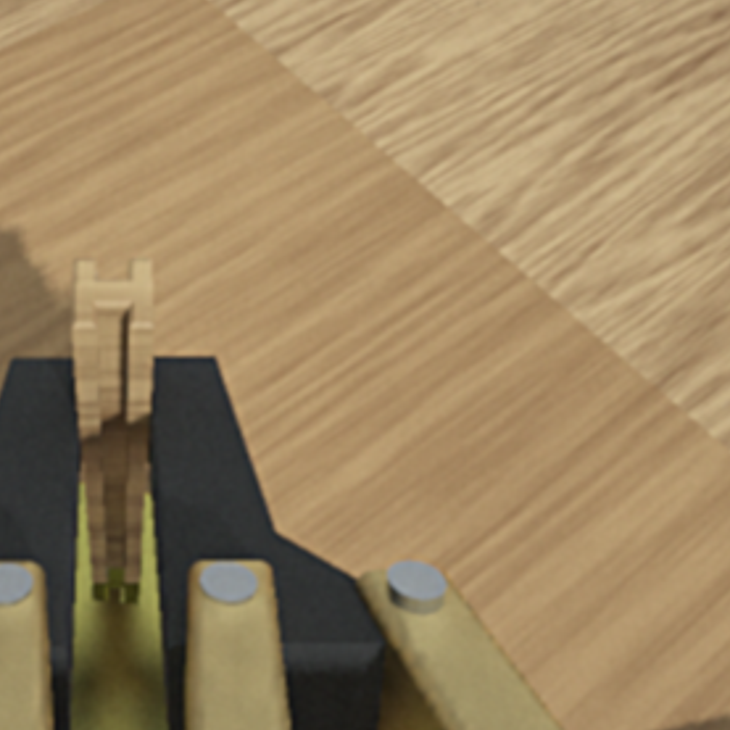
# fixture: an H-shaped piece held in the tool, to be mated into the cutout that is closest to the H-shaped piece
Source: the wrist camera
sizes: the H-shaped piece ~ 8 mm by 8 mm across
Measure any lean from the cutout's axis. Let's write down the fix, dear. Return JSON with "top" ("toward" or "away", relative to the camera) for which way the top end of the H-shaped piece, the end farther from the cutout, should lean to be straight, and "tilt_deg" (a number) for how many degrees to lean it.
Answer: {"top": "away", "tilt_deg": 2}
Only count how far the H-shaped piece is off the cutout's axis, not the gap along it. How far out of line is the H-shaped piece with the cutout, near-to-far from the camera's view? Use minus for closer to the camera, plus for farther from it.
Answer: +1 mm
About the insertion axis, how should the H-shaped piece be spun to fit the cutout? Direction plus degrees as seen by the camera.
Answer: CW 6°
